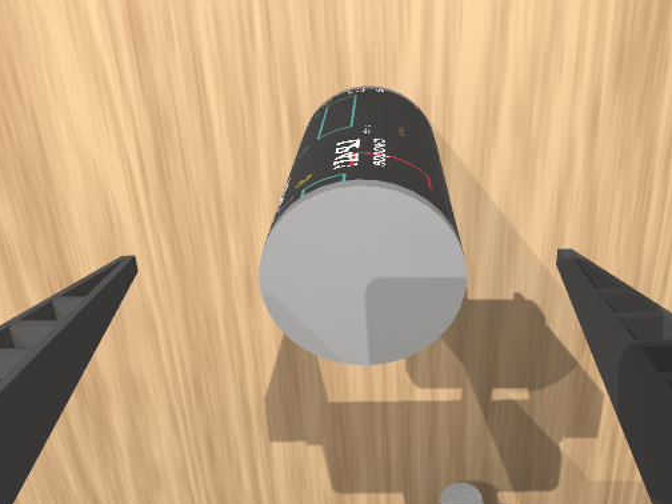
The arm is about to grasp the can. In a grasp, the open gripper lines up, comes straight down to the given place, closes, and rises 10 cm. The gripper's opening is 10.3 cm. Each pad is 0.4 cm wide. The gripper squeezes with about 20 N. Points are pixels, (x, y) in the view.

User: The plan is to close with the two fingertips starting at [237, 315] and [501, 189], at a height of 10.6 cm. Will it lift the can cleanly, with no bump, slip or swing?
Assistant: Yes.
